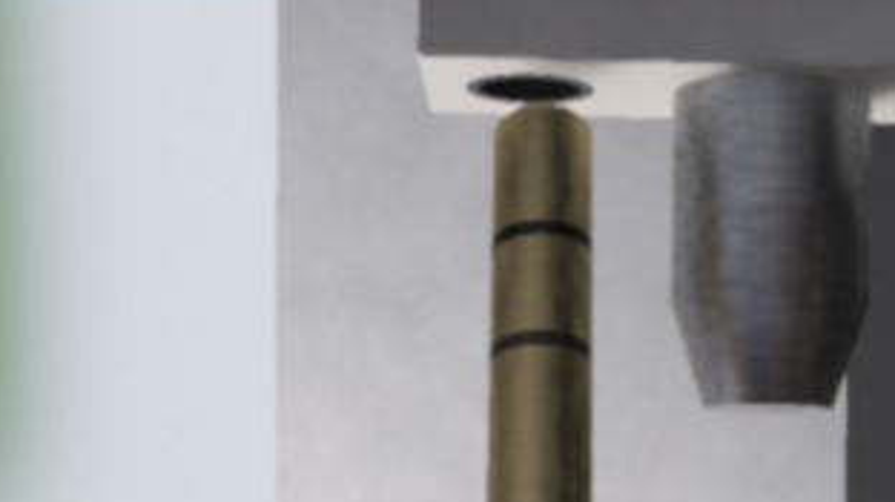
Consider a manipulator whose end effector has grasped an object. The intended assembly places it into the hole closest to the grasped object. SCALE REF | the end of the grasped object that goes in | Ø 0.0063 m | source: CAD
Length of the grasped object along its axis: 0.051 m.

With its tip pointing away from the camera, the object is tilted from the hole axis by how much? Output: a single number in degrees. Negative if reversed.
19

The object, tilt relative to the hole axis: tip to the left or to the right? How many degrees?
1° left

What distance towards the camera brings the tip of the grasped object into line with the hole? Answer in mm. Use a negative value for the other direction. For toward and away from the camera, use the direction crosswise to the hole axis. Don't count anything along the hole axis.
-4.7

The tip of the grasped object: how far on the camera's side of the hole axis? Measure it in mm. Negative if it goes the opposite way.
4.7

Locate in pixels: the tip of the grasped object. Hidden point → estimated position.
[543, 120]

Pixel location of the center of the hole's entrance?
[530, 89]

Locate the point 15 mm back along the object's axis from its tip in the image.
[541, 330]

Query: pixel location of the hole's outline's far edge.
[529, 100]

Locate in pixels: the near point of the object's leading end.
[543, 102]

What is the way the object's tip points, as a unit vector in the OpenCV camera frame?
[0.01, -0.92, 0.39]

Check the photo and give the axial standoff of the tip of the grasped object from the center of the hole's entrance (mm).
3.1

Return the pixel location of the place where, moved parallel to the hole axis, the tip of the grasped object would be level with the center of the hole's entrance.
[544, 72]

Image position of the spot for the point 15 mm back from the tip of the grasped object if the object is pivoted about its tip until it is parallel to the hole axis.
[538, 351]

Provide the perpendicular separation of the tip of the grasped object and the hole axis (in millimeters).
4.8
